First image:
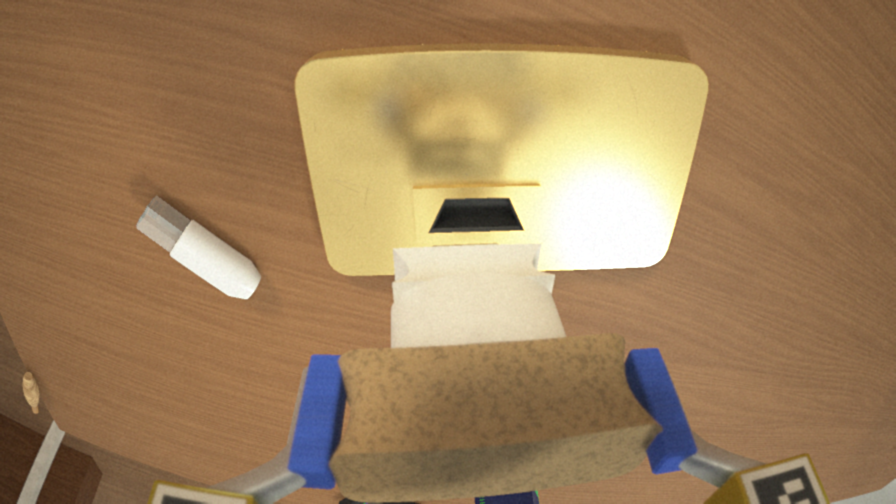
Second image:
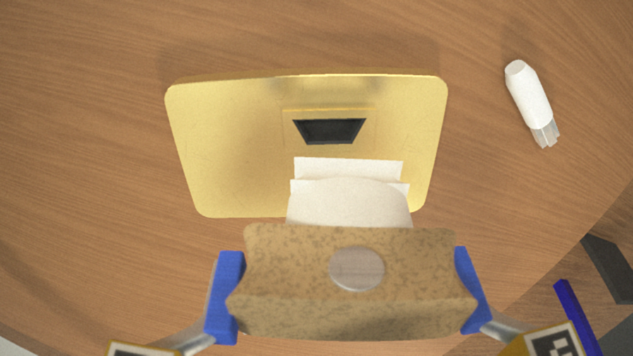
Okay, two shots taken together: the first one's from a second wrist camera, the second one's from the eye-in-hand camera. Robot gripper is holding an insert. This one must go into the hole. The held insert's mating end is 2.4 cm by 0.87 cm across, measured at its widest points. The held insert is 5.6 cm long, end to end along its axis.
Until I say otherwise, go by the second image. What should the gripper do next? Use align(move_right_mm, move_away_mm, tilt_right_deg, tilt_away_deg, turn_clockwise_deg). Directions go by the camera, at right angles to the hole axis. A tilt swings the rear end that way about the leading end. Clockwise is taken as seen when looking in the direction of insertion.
align(-4.3, -2.7, 4, 1, -2)
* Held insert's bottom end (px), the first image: (464, 257)
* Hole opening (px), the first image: (477, 215)
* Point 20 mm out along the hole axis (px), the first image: (482, 259)
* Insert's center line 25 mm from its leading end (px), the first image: (477, 333)
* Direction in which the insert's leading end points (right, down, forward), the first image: [-0.08, -0.61, 0.79]
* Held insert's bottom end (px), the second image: (346, 168)
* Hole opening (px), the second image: (329, 131)
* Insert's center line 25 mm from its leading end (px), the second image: (349, 222)
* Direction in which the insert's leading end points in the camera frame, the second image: [0.04, -0.61, 0.79]
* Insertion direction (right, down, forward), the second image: [-0.02, -0.61, 0.79]
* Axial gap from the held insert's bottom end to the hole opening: 22 mm
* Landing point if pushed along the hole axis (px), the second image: (341, 136)
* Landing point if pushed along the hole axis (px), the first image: (460, 209)
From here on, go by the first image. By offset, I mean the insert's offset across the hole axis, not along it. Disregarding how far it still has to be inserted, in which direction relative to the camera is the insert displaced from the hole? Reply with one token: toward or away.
toward
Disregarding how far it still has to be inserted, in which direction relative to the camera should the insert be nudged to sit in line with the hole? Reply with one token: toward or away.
away
